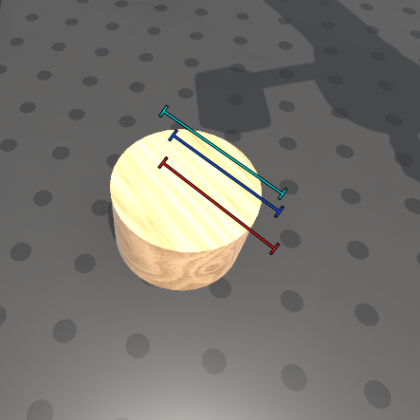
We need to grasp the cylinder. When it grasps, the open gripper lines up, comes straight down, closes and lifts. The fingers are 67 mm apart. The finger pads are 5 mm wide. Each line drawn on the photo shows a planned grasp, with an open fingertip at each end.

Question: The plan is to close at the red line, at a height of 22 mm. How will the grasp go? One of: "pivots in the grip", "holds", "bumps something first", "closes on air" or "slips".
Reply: bumps something first
